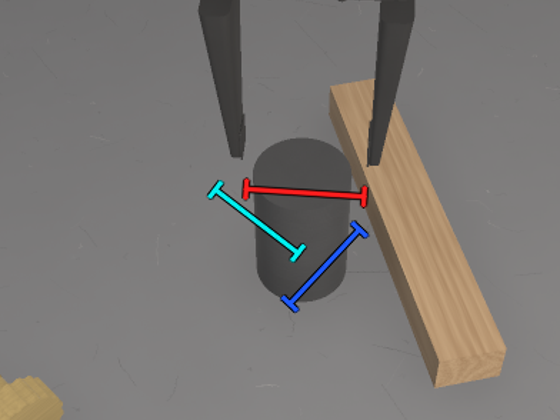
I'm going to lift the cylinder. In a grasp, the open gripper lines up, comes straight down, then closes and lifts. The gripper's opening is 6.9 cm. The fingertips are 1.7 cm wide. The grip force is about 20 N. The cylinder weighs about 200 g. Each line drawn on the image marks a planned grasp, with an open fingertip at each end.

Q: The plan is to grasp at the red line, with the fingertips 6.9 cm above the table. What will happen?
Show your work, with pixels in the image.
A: Open fingertips: (246, 189) and (364, 196)
Way in: clear.
The fingers overlap it by 1.8 cm from their tips.
Width at the pads: 5.6 cm
Once gripped, the pads press on it head-on.
Weight: about 200 g
Center of mass: (301, 221), 0.1 cm horizontally from the middle of where it's gripped
The pads can hold that.
Answer: It's held firmly, and lifts cleanly.
